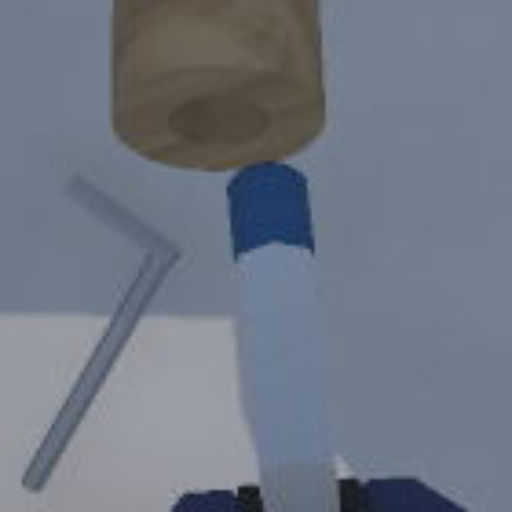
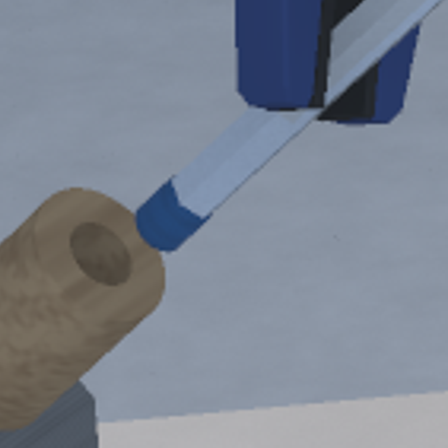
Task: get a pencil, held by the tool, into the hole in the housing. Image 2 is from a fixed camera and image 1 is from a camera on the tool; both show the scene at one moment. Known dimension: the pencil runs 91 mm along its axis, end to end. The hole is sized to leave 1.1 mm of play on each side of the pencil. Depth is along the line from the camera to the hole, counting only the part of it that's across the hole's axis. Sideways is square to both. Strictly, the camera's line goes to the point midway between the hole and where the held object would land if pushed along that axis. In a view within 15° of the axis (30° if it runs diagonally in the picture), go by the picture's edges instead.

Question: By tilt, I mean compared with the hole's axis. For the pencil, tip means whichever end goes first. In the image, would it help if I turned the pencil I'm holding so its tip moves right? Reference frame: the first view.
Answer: Yes
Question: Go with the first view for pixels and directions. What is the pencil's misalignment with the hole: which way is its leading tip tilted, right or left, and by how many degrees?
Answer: Left, 3 degrees
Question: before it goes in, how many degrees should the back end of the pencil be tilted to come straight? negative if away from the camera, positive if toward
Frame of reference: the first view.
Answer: -2°
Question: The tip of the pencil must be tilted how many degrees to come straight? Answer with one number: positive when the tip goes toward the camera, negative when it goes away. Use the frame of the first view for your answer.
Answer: +2°
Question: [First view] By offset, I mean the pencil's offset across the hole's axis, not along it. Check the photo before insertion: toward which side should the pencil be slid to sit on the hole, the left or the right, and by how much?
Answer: The left, 4.4 mm
